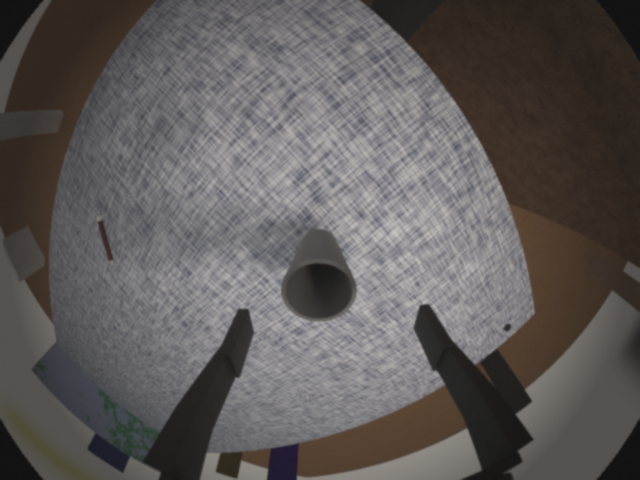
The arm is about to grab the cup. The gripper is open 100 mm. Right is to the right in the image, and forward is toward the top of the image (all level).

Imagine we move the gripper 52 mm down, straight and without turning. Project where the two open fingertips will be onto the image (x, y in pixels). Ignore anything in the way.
(268, 277) and (393, 275)

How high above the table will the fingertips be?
93 mm

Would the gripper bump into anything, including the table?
No.
